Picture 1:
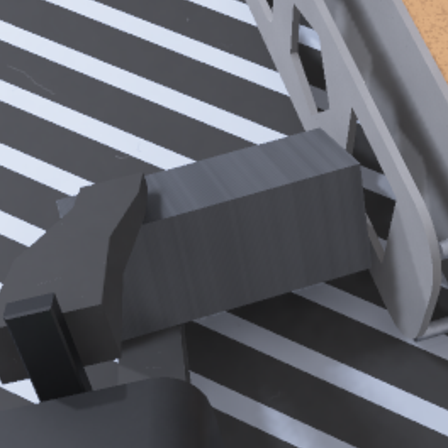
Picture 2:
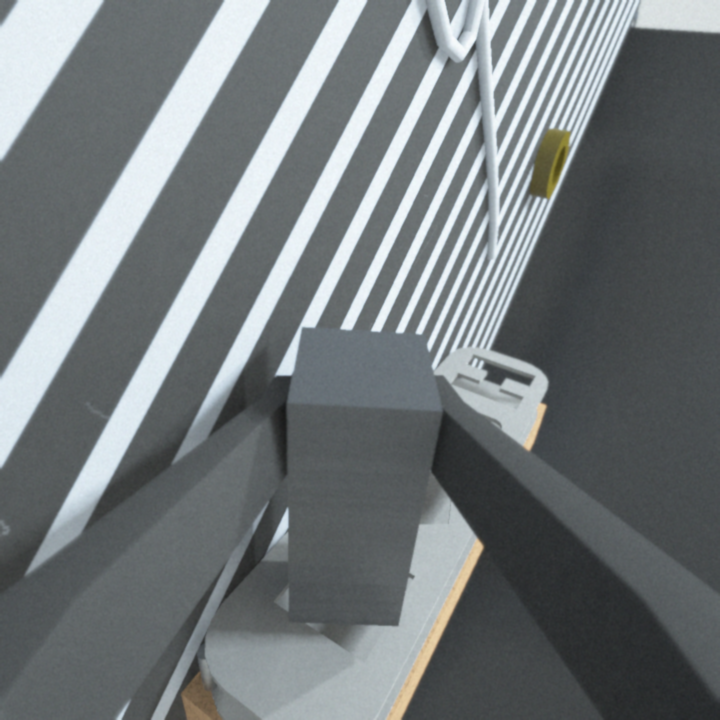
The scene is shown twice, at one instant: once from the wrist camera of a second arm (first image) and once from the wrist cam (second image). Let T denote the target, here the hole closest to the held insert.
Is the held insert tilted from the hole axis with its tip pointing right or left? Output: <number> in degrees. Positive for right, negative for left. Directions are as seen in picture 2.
0
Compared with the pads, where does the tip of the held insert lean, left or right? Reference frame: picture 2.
left
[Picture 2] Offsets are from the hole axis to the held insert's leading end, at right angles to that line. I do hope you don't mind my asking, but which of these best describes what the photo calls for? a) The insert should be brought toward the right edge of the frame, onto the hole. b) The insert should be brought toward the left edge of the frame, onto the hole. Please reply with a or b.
a
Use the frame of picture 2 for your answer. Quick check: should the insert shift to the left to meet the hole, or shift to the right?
It should shift to the right.
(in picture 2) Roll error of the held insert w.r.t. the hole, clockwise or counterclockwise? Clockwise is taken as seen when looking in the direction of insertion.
counterclockwise
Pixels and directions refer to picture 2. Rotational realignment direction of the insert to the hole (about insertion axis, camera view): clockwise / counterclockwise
clockwise
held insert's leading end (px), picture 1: [345, 196]
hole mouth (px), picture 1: [367, 187]
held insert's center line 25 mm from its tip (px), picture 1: [268, 218]
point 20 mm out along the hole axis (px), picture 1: [306, 205]
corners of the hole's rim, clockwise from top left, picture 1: [351, 106], [396, 198], [381, 264], [341, 178]
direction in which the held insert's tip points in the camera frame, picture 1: [0.95, -0.29, 0.12]
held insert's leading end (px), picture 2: [344, 575]
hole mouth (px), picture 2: [346, 588]
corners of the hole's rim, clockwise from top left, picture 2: [332, 529], [415, 576], [364, 662], [273, 601]
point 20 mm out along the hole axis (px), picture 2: [350, 551]
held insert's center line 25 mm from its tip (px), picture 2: [349, 526]
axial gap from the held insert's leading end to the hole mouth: 7.1 mm
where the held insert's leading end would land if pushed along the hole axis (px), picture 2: [343, 587]
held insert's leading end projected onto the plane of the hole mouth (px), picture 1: [367, 190]
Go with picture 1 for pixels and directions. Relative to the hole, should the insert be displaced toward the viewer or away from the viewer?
Toward the viewer
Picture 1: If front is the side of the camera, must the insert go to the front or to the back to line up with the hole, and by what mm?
To the front, 0.7 mm.
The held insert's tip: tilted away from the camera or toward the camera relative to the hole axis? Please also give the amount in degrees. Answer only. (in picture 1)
0°
